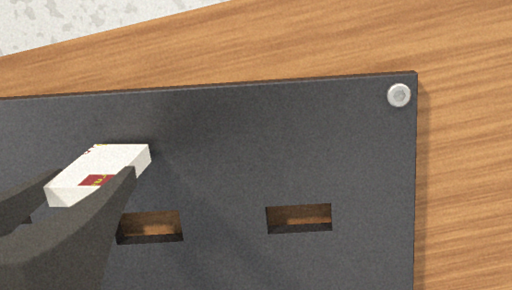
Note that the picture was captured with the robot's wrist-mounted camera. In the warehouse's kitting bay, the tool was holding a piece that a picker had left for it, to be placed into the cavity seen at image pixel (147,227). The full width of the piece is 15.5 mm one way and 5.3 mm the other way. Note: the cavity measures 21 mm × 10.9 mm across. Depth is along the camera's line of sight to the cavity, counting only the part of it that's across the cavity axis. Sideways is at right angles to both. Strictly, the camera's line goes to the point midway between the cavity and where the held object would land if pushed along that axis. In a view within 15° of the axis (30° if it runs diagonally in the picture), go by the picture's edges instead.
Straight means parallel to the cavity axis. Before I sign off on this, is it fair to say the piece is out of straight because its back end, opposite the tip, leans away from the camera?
Yes
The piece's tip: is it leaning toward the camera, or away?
toward
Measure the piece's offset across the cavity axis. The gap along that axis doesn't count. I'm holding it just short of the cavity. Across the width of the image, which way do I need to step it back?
To the right.
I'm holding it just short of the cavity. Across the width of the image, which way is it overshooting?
To the left.
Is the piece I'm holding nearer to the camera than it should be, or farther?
It's nearer than it should be.
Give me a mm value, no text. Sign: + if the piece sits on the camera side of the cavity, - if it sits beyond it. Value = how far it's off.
16
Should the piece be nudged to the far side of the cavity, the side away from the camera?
Yes
